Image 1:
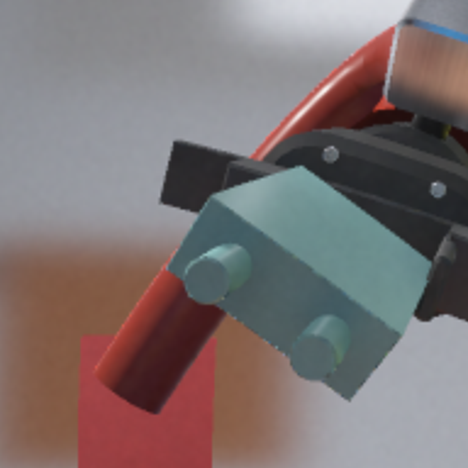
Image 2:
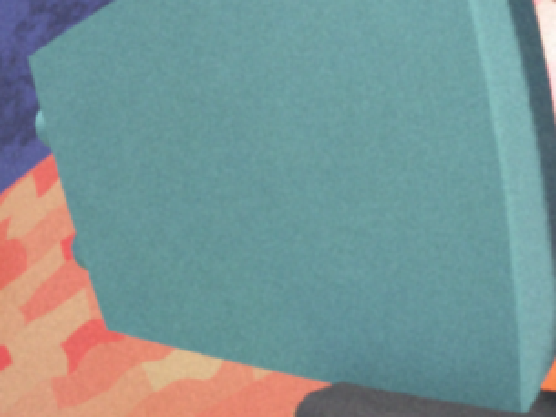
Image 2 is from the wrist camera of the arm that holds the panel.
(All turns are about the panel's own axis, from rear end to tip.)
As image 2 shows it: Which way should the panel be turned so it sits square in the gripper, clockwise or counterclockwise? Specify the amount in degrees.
Clockwise, 19.1°
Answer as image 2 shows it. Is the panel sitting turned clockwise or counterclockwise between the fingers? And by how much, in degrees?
Counterclockwise, 19.1°
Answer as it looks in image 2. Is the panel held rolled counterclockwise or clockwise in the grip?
Counterclockwise
